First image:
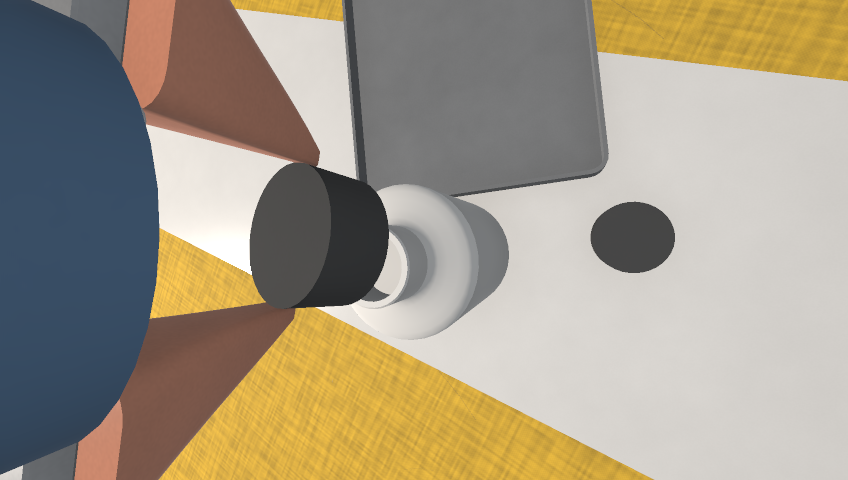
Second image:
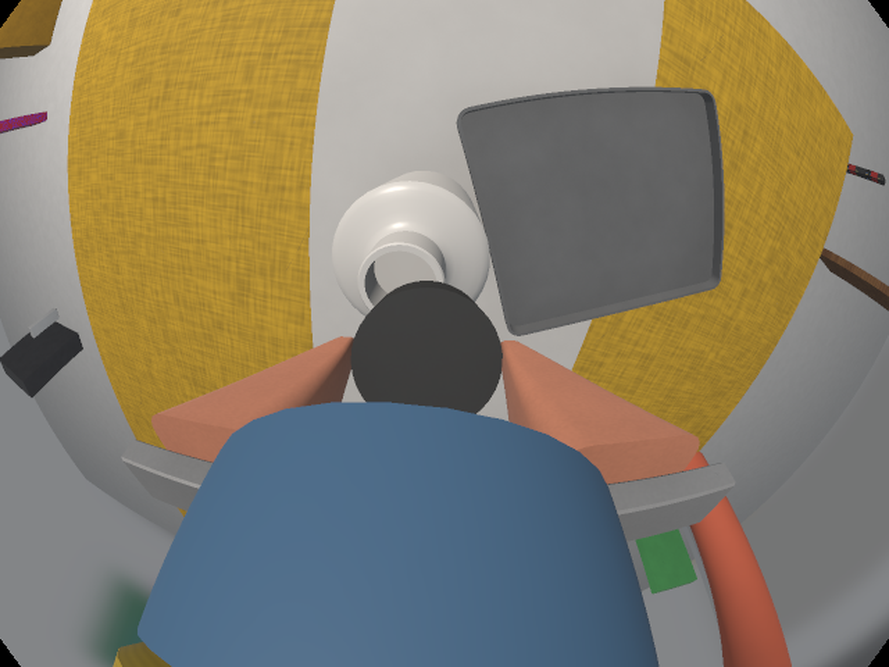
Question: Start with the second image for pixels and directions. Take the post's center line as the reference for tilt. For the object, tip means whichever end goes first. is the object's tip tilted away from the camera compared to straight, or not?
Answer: yes

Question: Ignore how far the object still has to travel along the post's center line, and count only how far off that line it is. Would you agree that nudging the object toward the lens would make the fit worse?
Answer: No

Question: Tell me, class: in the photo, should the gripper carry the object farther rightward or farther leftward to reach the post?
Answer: It should carry it farther leftward.
